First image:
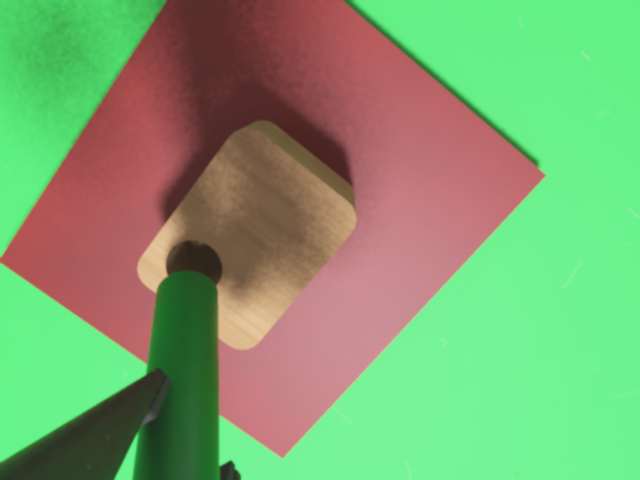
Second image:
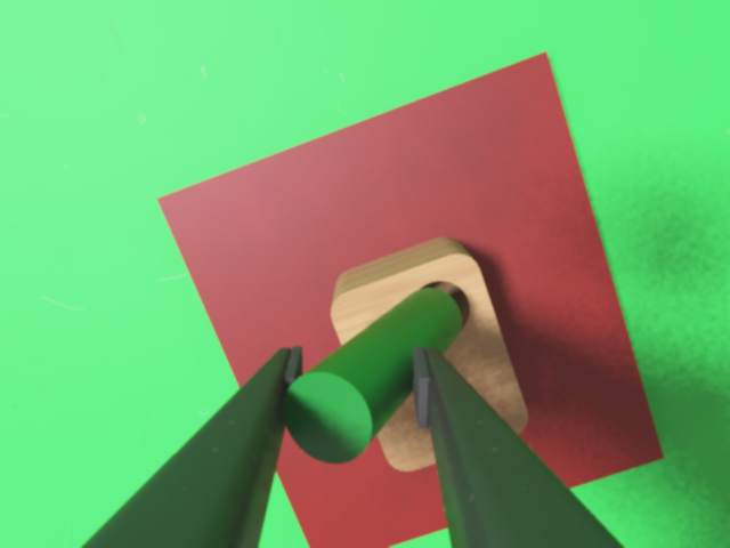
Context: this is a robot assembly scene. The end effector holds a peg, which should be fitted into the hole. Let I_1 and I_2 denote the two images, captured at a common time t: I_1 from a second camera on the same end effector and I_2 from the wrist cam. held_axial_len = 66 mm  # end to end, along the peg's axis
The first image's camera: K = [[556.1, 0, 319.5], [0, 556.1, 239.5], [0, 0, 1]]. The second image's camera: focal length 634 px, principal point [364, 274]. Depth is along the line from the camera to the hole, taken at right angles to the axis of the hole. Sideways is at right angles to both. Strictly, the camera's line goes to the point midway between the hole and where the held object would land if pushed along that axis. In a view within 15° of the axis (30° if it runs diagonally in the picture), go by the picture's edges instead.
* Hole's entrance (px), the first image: [193, 267]
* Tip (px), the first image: [187, 294]
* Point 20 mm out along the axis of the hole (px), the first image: [174, 291]
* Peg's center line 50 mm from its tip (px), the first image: [178, 444]
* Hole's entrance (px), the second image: [439, 310]
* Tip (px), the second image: [430, 319]
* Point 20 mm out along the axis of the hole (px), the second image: [448, 331]
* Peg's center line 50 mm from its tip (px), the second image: [360, 385]
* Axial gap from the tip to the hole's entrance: 12.3 mm
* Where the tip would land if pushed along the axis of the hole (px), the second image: [426, 306]
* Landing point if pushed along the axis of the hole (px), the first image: [198, 279]

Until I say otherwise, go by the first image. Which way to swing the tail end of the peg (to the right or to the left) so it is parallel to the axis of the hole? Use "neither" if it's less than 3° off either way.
Left

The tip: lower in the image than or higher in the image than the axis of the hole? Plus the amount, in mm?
Lower, 3.9 mm

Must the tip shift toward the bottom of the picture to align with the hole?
No

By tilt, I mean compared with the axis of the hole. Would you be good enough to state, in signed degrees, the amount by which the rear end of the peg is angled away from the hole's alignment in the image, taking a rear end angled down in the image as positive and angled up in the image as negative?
+19°

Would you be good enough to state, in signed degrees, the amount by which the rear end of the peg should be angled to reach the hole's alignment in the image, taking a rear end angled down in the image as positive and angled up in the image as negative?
-19°

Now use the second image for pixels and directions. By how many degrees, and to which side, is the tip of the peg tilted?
20° to the right

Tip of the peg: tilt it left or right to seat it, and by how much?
Left by 20°
